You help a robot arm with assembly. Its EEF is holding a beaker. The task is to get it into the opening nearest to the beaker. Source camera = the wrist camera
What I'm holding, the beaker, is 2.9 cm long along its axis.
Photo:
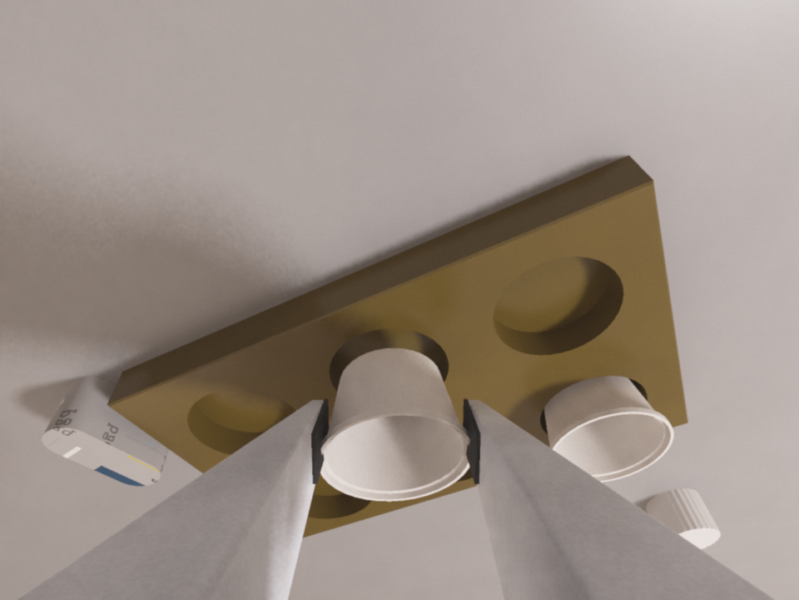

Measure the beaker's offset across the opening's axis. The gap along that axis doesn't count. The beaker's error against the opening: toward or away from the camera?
Toward

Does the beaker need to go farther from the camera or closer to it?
Farther from the camera, by 3.2 mm.
